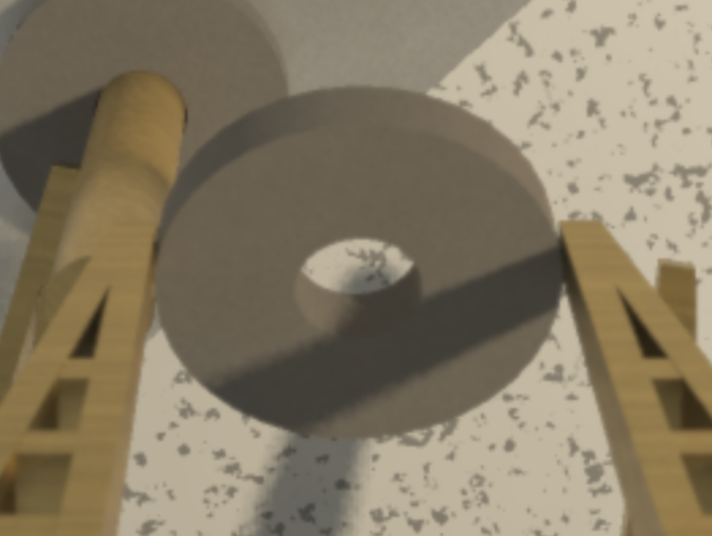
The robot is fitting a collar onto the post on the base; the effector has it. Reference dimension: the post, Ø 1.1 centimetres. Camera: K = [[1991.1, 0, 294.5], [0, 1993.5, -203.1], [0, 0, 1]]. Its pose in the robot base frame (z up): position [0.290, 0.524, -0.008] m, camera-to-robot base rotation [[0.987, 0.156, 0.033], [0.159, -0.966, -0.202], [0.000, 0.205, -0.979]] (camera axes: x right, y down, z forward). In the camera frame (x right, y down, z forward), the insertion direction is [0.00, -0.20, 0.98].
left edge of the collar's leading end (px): [157, 235]
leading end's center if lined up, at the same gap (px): [92, 343]
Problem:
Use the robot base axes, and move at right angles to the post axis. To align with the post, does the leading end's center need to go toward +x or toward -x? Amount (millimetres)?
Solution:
-x, 23.2 mm
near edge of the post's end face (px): [103, 255]
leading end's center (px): [356, 245]
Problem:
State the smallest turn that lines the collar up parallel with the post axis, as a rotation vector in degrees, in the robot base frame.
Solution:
[-16, -3, 0]
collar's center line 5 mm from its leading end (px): [358, 282]
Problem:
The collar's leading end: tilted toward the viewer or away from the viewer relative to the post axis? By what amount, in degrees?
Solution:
toward, 16 degrees
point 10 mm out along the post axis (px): [90, 354]
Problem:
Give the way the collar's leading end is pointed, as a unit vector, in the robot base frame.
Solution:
[-0.06, 0.27, -0.96]
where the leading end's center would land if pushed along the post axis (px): [353, 212]
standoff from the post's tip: 7.6 mm
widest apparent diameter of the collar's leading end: 396 px
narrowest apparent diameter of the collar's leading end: 308 px
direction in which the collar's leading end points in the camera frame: [-0.01, -0.47, 0.88]
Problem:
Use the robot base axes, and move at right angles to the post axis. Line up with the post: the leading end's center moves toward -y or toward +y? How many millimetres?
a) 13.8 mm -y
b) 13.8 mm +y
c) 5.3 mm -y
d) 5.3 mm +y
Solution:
a
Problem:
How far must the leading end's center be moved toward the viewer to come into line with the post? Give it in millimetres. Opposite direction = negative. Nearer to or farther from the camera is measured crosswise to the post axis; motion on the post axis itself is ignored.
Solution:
-11.9
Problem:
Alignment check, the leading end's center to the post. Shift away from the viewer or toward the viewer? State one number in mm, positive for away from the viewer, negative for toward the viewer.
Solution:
+11.9
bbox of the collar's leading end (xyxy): [158, 84, 554, 392]
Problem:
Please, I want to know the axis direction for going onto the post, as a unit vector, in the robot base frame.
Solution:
[0.00, 0.00, -1.00]
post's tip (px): [100, 306]
